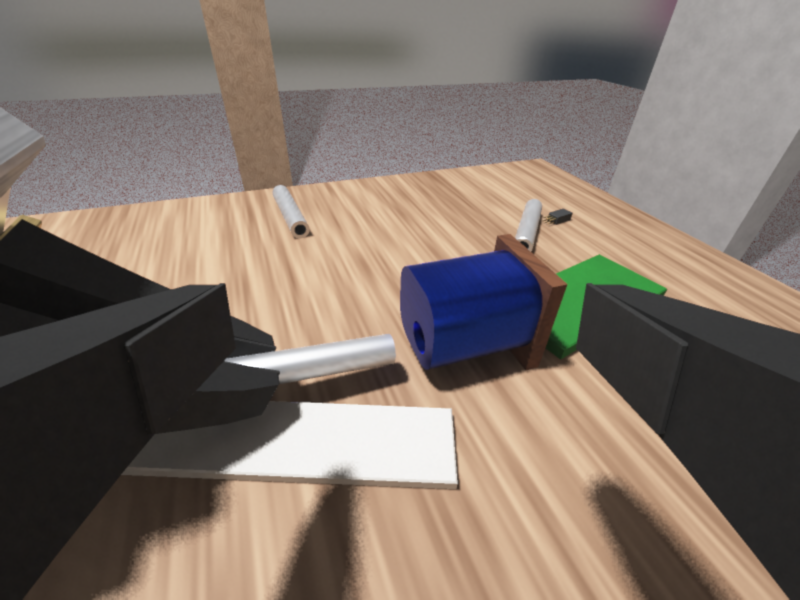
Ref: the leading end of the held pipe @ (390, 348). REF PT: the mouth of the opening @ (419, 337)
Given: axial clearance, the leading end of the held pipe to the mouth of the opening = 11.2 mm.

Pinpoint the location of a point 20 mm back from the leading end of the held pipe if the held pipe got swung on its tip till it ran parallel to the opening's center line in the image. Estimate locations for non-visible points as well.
(341, 359)
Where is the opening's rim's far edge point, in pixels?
(414, 338)
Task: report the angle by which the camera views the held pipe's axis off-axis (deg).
74
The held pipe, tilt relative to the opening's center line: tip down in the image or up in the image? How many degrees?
3° down
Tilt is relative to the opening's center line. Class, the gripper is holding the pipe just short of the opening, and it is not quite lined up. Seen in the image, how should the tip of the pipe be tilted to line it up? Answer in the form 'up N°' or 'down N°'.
up 3°
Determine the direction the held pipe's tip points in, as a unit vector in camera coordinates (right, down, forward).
[0.94, -0.12, 0.33]
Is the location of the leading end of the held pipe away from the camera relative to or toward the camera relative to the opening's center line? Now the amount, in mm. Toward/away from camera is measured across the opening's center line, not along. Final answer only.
4.3 mm away
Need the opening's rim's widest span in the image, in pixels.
33
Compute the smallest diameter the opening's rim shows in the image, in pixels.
10
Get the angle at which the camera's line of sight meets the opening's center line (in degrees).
73
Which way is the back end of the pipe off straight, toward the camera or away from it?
Toward the camera, by 3°.
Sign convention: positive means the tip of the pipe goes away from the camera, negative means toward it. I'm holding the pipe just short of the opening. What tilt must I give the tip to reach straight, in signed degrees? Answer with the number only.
-3
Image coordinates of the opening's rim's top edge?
(415, 321)
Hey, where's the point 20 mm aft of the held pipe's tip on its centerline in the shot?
(341, 356)
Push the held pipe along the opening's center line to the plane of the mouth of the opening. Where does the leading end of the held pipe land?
(417, 342)
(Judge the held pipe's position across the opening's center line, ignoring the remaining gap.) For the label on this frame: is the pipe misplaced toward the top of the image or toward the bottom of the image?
Bottom
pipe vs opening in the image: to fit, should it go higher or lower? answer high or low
high
